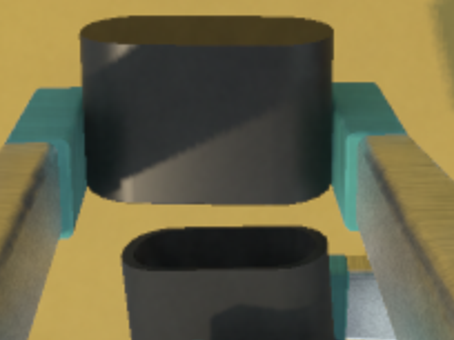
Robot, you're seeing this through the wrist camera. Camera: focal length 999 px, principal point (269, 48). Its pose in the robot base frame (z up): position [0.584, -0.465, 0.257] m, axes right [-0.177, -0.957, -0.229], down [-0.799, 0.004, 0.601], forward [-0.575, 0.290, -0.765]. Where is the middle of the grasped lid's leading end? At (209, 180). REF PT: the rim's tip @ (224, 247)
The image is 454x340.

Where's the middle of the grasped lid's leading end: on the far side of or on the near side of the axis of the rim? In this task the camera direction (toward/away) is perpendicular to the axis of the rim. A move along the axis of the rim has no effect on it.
Near side
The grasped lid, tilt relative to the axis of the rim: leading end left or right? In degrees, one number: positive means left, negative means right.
+4
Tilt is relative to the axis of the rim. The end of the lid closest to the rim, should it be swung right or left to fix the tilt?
It should be swung right.
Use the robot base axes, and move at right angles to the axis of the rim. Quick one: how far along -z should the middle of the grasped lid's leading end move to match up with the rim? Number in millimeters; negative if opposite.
+6
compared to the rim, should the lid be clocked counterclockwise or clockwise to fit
clockwise
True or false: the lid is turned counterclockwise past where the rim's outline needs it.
True
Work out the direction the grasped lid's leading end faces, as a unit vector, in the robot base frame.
[-0.91, 0.07, 0.40]
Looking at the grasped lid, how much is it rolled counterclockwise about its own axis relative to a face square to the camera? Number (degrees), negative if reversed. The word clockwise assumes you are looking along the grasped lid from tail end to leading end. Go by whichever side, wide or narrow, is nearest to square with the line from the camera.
-6
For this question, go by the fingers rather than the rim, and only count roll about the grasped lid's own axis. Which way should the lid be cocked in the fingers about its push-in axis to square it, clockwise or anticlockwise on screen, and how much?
anticlockwise, 6°
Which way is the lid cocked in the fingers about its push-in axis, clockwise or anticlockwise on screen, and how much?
clockwise, 6°
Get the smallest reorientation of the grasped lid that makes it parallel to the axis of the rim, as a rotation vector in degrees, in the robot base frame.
[2, -2, 4]
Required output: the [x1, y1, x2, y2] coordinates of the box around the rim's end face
[121, 225, 327, 270]
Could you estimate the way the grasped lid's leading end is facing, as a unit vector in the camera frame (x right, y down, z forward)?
[0.00, 0.97, 0.24]
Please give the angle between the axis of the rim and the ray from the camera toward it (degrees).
65°
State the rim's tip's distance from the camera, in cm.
18.8 cm
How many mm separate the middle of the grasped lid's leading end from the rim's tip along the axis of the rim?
16 mm
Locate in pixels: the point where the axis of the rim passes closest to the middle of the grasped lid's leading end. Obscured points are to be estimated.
(216, 166)
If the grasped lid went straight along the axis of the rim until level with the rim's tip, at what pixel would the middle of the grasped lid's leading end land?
(217, 263)
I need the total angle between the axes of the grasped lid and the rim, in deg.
4°
